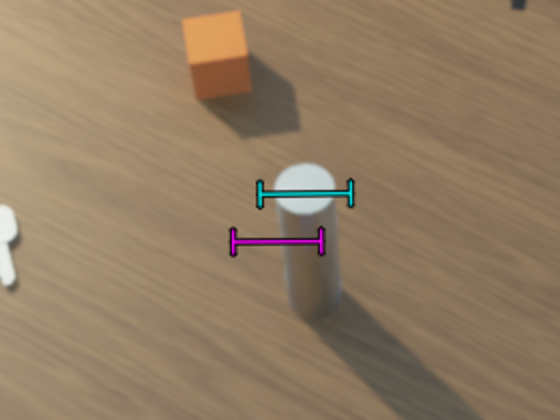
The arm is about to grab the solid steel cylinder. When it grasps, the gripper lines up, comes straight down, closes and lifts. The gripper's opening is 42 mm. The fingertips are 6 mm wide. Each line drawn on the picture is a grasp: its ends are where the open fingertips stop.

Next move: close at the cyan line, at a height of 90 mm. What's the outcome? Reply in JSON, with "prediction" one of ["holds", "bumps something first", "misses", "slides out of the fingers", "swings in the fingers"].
{"prediction": "holds"}
